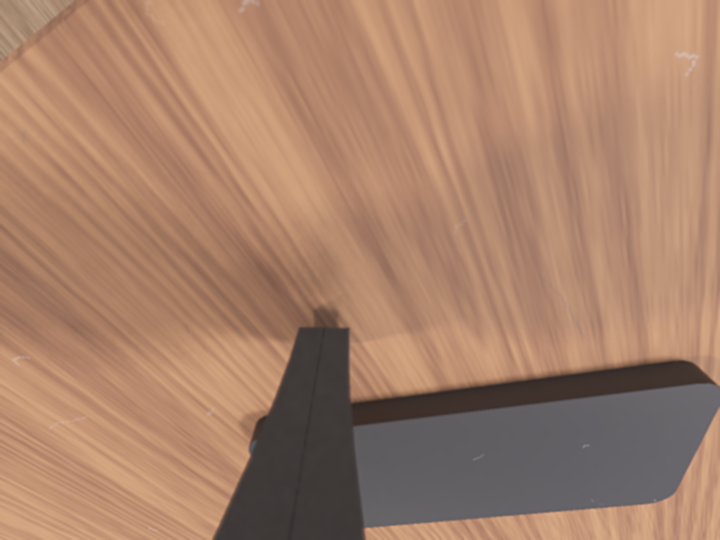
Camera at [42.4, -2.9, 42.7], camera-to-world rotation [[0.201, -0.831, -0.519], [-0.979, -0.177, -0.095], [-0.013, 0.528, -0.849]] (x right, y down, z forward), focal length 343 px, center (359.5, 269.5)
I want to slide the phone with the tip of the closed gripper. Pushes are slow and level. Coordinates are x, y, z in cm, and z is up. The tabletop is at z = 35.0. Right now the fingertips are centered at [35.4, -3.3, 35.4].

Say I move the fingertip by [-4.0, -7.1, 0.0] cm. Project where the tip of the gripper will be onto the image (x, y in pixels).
[501, 451]

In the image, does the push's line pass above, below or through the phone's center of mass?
Above it

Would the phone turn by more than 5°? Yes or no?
Yes

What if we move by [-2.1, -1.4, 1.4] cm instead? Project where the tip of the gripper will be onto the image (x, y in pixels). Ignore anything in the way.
[360, 436]

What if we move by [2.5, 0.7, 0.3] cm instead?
[313, 269]

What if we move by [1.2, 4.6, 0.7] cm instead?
[136, 293]

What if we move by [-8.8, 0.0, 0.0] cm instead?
[294, 493]
